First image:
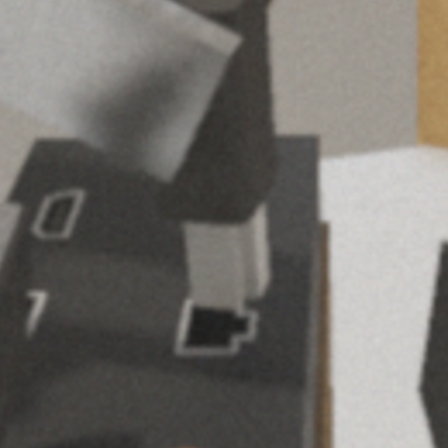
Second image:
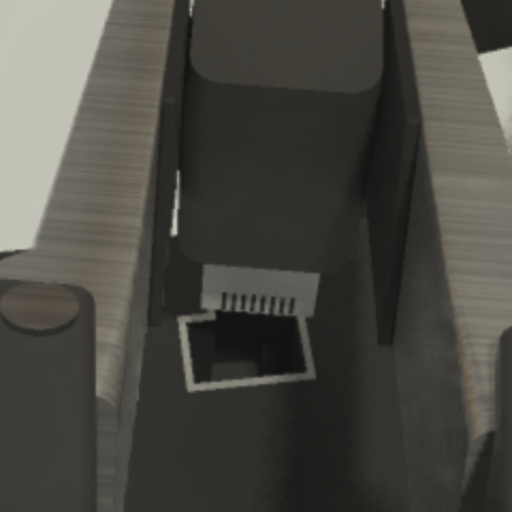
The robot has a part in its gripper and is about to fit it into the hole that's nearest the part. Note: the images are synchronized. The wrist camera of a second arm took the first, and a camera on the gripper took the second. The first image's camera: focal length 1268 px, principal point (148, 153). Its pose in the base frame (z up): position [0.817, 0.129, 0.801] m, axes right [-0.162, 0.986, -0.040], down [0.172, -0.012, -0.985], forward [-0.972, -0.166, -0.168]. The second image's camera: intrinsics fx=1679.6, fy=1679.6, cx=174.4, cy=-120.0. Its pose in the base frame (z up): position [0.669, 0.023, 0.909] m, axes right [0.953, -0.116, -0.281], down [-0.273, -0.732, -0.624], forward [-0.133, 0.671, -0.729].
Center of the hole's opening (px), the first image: (210, 325)
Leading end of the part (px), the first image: (226, 286)
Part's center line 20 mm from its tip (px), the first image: (216, 163)
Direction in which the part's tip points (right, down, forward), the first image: [0.10, 0.89, 0.45]
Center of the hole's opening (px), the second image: (246, 347)
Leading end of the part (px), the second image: (258, 285)
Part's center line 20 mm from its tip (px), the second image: (269, 183)
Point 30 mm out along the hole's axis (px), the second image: (261, 196)
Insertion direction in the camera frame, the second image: [-0.02, 0.68, 0.74]
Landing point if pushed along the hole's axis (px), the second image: (254, 320)
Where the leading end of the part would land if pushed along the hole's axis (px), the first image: (230, 331)

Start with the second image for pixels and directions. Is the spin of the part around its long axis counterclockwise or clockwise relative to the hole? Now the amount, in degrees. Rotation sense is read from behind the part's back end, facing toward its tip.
11 degrees clockwise

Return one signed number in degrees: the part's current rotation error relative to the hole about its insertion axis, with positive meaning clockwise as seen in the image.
11

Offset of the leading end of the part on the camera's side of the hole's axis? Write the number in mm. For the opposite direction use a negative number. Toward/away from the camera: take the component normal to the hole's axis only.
-3.2

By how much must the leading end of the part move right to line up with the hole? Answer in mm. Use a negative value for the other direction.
-0.6

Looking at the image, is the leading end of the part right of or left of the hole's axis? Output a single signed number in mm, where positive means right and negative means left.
0.6
